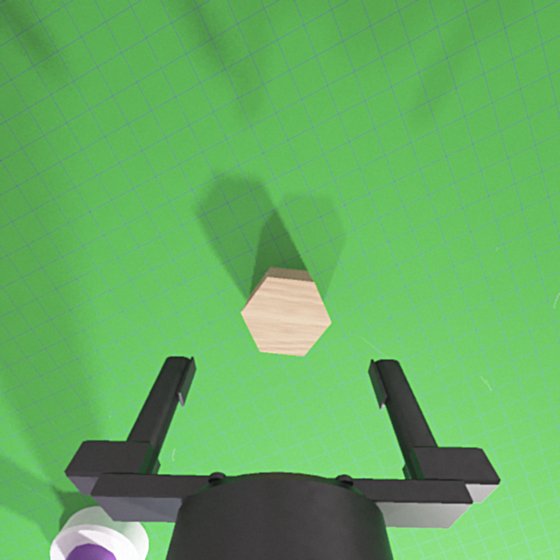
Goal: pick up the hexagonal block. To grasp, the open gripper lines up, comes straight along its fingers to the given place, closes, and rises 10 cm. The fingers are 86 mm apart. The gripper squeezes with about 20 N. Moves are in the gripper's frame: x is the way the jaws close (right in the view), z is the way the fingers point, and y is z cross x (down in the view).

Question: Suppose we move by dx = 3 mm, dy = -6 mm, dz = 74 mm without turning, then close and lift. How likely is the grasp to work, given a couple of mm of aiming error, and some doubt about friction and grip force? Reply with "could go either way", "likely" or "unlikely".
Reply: could go either way

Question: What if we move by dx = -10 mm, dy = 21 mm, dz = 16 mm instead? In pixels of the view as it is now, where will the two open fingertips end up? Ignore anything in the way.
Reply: [192, 364] and [338, 366]

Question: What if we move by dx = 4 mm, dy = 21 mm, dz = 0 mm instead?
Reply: [209, 389] and [369, 392]
